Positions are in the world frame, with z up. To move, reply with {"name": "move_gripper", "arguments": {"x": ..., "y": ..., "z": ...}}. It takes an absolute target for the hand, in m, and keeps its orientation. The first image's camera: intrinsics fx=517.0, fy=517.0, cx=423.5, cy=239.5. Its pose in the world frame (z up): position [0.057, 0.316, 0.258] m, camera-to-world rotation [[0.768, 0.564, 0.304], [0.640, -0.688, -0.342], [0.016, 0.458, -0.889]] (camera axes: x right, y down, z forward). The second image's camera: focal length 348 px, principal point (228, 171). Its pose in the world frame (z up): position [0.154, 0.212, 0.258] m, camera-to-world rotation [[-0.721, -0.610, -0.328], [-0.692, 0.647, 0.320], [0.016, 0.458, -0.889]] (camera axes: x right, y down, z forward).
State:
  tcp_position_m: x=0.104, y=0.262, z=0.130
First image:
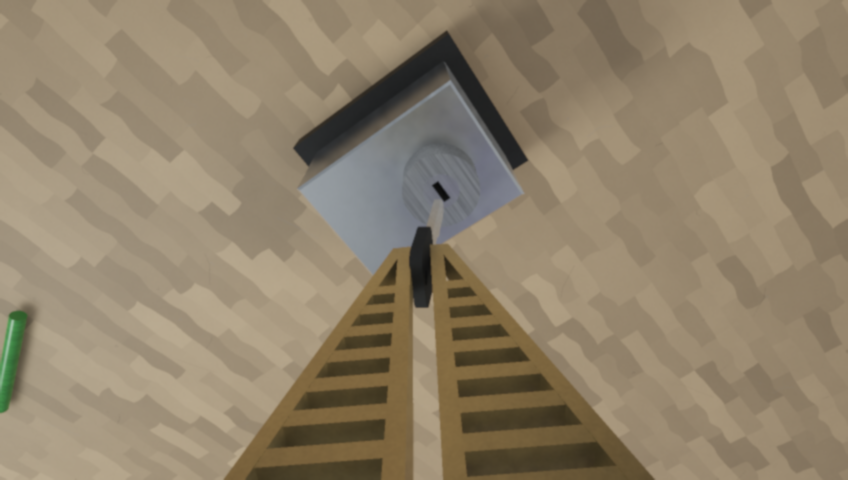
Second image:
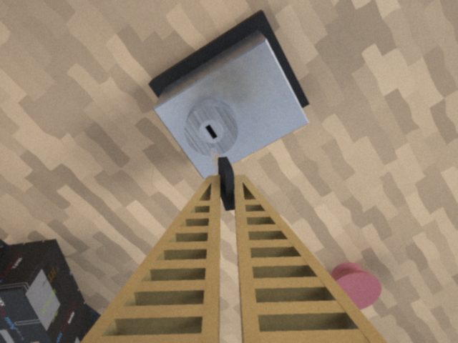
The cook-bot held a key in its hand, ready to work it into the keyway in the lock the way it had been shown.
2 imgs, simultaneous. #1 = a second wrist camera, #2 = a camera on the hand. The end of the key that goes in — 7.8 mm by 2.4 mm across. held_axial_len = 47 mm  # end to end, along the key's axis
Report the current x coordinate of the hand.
0.104

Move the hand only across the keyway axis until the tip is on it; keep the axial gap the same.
{"name": "move_gripper", "arguments": {"x": 0.107, "y": 0.261, "z": 0.130}}
